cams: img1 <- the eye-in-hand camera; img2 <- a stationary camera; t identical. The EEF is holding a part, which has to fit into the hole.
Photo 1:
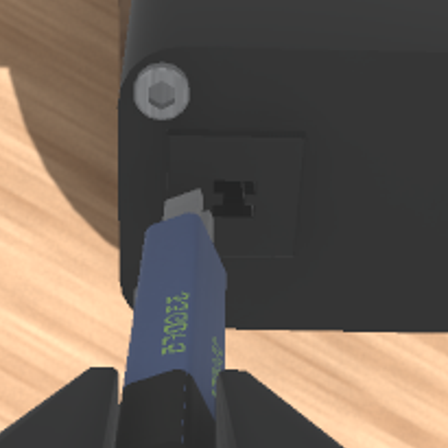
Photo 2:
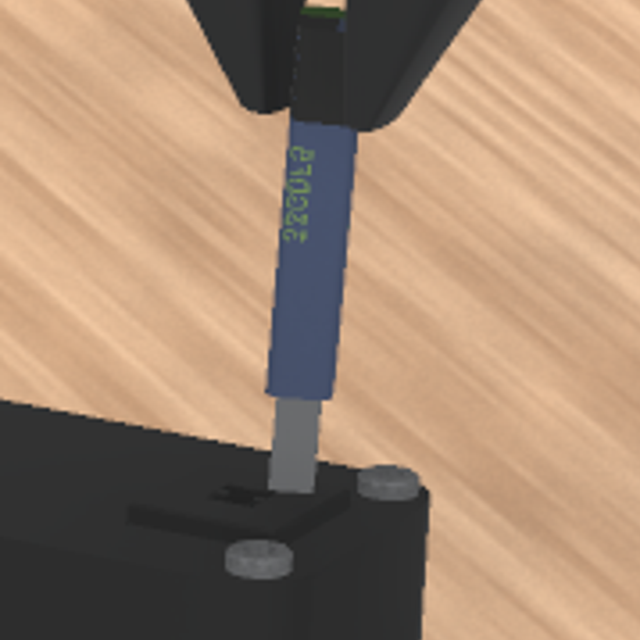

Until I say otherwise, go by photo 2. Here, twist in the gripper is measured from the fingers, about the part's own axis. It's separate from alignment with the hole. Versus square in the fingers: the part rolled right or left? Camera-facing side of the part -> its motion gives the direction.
right

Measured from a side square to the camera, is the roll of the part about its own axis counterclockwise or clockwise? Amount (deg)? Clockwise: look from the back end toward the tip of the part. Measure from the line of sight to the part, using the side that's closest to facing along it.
Hard to tell from this view: somewhere between 25° clockwise and 12° counterclockwise. I'd look again from closer, or from another side.

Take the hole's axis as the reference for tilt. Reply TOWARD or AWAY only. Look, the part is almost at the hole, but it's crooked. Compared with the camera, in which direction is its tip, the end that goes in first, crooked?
AWAY

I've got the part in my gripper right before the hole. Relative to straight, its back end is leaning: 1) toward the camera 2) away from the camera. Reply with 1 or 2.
1

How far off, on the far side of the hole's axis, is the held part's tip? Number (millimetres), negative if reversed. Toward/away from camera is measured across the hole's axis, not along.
-2.3

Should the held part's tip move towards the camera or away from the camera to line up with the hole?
away

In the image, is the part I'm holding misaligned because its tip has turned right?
No

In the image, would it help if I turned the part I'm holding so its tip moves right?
Yes

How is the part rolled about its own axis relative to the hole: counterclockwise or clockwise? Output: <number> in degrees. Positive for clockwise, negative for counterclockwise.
-24

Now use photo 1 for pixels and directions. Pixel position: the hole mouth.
(233, 200)

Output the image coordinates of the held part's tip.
(189, 209)

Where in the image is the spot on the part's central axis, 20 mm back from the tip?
(183, 292)

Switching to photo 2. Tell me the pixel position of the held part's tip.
(291, 484)

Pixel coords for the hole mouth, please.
(240, 495)

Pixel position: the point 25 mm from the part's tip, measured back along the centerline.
(311, 266)

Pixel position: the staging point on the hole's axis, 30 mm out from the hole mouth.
(255, 230)

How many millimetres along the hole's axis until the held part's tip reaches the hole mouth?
2.2 mm

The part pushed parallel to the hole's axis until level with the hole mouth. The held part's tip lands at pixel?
(290, 504)

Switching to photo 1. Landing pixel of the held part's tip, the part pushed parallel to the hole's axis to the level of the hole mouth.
(189, 200)

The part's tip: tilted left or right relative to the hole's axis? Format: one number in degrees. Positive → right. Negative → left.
2

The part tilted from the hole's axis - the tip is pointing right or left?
right
